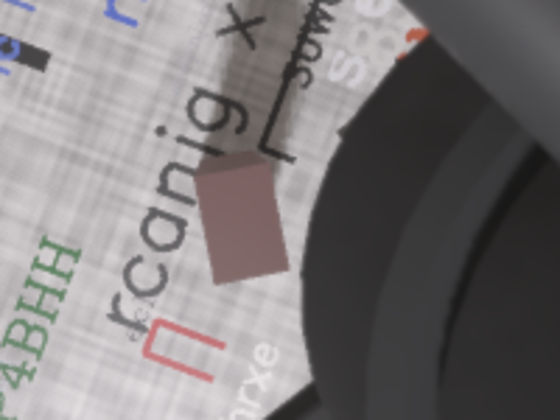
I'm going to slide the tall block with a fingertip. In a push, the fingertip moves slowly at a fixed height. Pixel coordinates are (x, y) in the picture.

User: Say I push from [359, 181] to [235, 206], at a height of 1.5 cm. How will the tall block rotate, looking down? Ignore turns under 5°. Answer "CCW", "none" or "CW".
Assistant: CW
